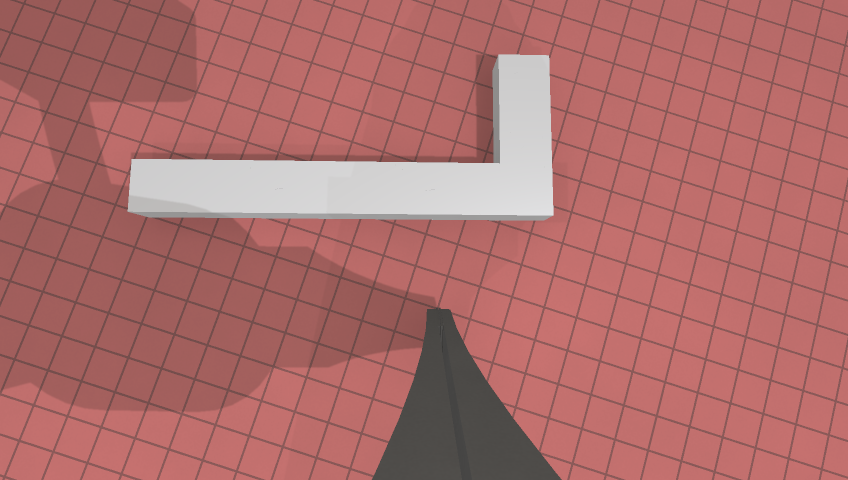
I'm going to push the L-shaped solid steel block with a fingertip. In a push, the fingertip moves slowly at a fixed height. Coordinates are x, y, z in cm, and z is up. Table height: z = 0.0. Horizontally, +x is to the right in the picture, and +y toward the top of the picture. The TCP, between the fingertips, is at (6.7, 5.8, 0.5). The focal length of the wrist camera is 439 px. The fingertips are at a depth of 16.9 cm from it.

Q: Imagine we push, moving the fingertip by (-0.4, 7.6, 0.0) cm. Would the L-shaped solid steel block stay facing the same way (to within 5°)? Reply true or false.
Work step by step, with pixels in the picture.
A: The push goes from (437, 328) to (428, 138).
In the picture, it goes mostly up.
The center of mass is at (385, 174).
The push's line passes right of the center of mass.
Pushing up, right of the center of mass, turns it counterclockwise.
Answer: false
